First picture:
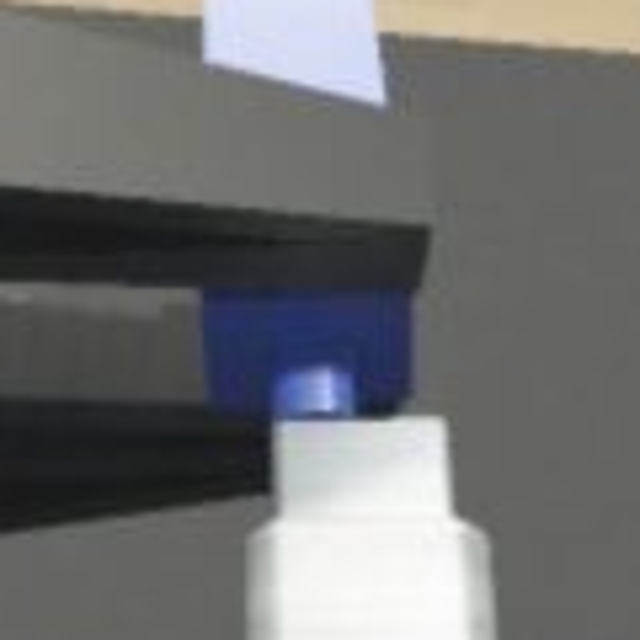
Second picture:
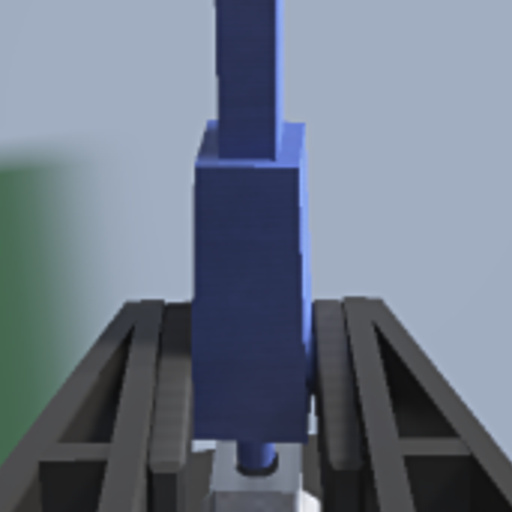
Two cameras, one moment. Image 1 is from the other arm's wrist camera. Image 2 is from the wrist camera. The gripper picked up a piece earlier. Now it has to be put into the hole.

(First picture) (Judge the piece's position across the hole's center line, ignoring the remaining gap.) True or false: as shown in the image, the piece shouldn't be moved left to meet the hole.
True
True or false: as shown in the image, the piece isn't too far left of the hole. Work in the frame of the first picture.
False
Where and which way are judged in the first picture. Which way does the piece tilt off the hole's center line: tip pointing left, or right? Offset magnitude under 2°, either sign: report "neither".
neither
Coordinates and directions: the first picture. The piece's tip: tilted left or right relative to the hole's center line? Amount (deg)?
1° right
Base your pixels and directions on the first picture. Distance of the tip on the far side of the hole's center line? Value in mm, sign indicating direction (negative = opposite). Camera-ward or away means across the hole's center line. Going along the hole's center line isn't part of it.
-0.1
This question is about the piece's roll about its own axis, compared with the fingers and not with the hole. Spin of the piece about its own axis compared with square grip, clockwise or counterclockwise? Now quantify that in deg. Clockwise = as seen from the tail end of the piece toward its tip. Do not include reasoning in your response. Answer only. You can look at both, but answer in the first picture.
5° clockwise
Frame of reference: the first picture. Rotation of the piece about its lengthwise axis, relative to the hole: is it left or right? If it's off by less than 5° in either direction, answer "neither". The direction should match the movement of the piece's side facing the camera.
neither
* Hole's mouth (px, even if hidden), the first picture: (358, 463)
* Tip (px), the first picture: (313, 428)
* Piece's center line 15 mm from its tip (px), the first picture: (298, 187)
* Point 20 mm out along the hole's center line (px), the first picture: (345, 142)
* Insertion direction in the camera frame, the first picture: [0.04, 0.80, -0.60]
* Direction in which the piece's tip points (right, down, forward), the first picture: [0.06, 0.80, -0.60]
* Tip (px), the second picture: (255, 454)
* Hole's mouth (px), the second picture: (257, 461)
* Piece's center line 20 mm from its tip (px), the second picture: (252, 222)
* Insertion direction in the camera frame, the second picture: [0.01, 0.94, 0.35]
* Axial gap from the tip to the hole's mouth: 2.0 mm
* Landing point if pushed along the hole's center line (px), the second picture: (255, 476)
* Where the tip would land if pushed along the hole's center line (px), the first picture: (314, 464)
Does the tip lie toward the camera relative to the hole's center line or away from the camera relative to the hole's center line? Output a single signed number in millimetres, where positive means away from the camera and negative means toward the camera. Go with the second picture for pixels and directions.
-2.1
